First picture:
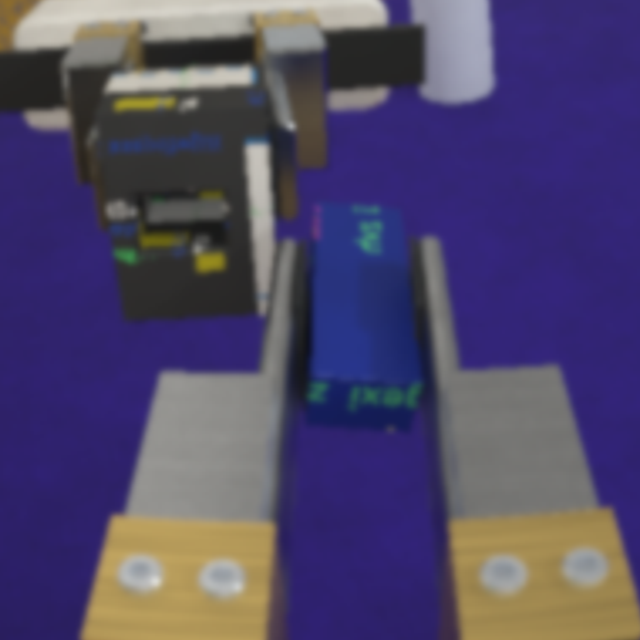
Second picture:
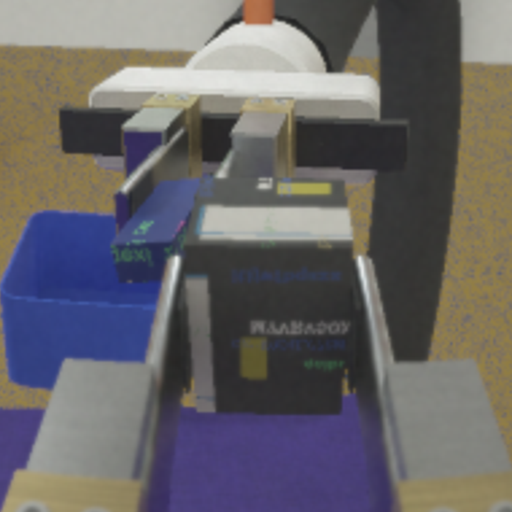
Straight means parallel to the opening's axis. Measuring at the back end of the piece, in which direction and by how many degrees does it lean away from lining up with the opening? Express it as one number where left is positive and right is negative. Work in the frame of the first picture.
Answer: +5.4°
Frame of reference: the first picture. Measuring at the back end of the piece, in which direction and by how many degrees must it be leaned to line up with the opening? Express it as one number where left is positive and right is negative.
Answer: -5.4°
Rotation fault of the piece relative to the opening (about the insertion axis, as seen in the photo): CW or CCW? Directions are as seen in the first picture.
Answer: CW
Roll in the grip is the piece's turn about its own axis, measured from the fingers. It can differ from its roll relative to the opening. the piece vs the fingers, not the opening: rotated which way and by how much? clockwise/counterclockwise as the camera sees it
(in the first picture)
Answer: clockwise, 8.3°
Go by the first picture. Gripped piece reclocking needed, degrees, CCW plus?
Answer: +8.3°
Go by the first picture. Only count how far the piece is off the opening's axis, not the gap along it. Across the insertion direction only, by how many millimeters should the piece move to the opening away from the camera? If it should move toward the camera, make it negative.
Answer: -2 mm
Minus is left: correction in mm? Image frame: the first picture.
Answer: -32 mm
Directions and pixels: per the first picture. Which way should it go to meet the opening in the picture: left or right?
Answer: Left
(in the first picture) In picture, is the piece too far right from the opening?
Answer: Yes
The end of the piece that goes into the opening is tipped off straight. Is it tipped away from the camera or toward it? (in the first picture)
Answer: toward
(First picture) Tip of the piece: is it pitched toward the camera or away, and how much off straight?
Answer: Toward, 7.6°
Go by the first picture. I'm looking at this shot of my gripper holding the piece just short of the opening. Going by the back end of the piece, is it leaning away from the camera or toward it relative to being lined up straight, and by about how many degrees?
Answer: Away from the camera, 7.6°
